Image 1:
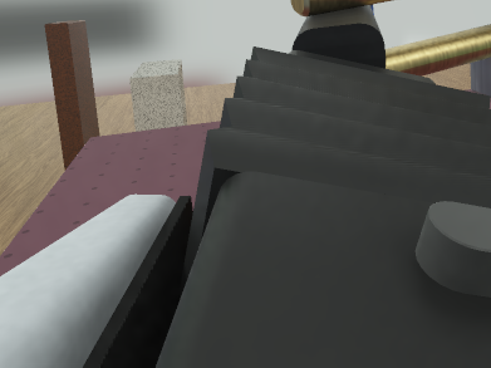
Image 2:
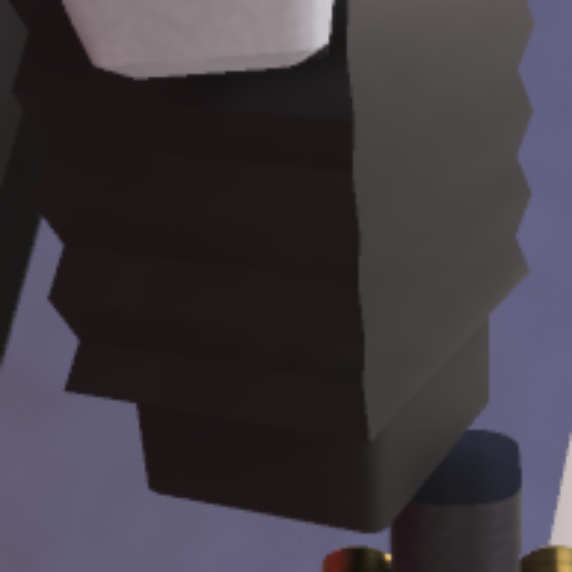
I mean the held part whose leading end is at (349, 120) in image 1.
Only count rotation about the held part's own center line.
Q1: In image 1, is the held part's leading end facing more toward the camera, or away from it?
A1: Away

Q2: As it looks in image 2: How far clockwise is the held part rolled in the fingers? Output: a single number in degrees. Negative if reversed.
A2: 13

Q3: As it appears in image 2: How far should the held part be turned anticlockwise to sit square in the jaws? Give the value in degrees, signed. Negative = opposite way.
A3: 13

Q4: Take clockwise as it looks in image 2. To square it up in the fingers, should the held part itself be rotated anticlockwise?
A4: Yes

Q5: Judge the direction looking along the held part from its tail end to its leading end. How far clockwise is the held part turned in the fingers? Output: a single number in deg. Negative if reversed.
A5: 13
